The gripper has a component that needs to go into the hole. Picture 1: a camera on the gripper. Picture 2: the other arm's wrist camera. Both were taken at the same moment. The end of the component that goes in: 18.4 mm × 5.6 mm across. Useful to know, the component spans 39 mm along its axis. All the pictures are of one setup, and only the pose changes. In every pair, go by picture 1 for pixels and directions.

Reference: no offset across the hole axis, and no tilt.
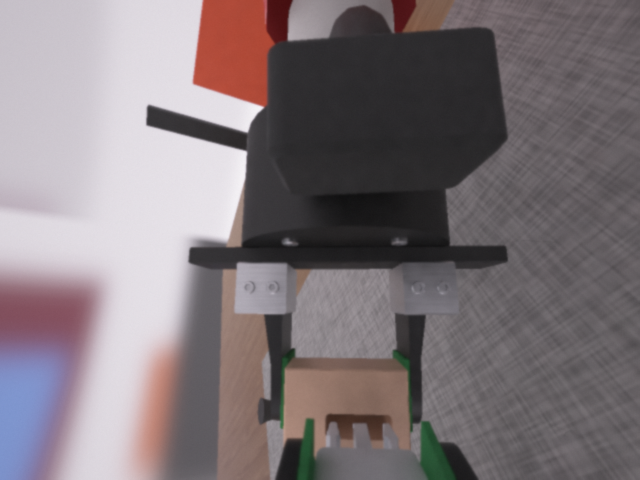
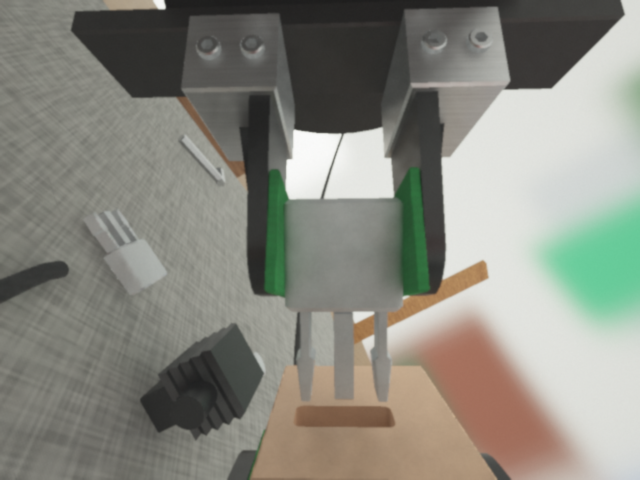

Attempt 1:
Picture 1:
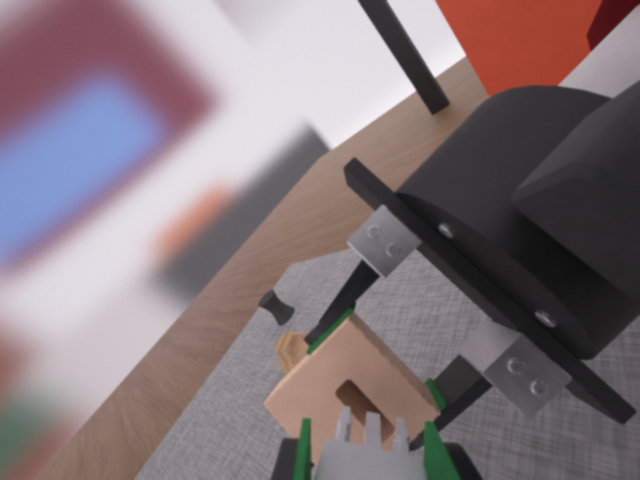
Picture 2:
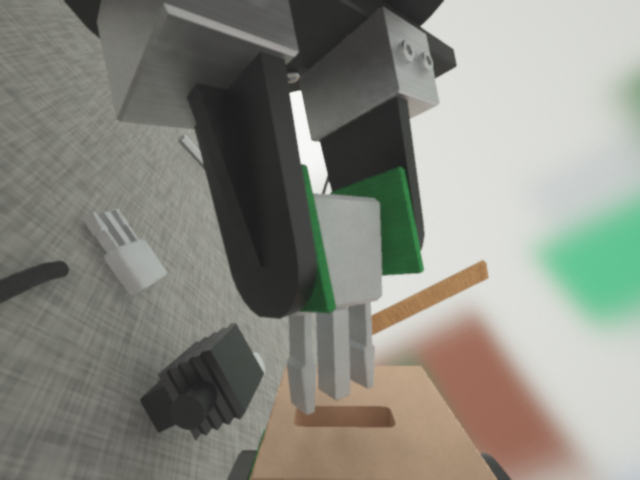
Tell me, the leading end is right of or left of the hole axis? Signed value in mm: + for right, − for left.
2.2
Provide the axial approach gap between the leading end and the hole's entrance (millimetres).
5.1

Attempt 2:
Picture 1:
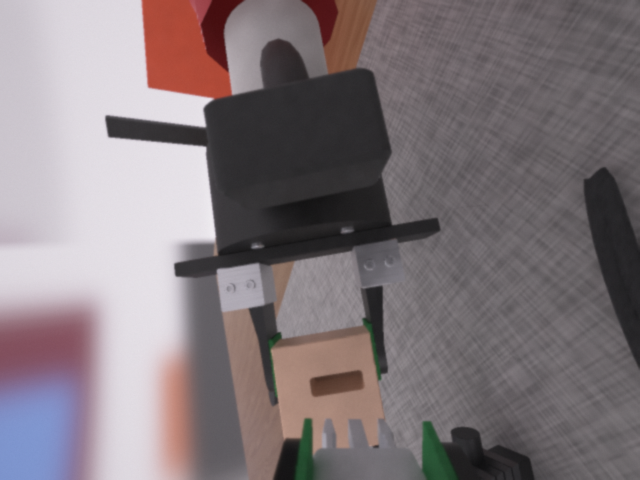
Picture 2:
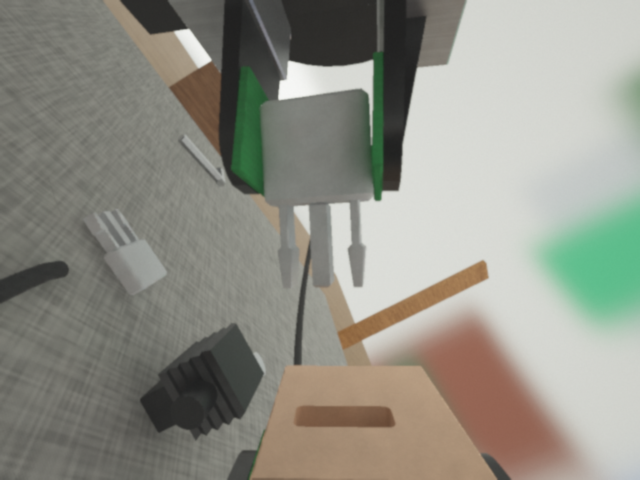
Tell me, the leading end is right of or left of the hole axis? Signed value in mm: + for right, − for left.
4.1
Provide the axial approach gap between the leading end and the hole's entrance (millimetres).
25.5
